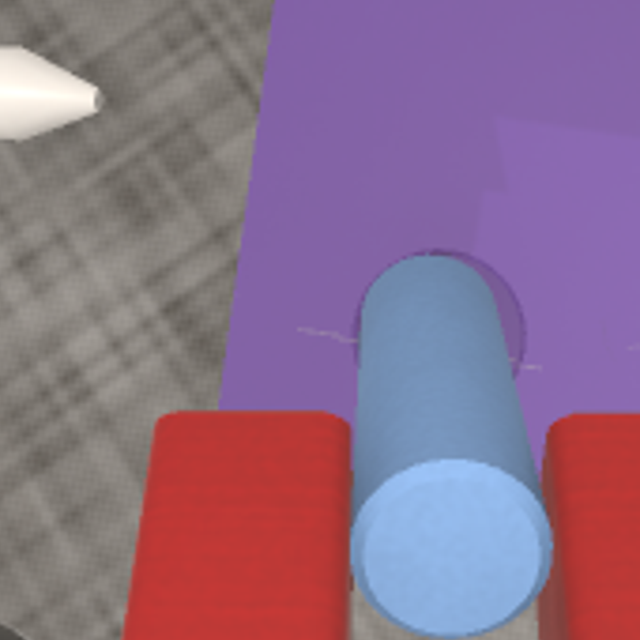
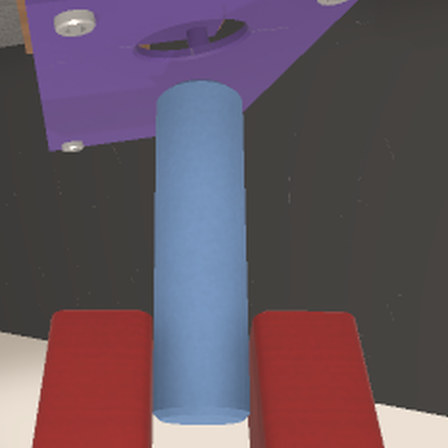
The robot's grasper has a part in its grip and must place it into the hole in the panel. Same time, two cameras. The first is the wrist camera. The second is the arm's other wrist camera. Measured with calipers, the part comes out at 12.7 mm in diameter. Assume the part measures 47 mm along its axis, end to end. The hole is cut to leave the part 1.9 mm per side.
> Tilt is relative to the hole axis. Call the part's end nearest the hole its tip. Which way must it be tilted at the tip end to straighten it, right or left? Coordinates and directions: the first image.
right
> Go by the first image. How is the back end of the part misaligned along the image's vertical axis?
Tilted down
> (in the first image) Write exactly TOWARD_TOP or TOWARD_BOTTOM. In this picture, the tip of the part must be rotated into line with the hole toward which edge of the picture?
TOWARD_BOTTOM
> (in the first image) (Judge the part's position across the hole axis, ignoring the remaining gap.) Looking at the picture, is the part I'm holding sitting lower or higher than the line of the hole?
higher
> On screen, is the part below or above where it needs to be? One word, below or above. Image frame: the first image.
above
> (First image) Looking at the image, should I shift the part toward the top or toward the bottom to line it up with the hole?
Shift it toward the bottom of the image.
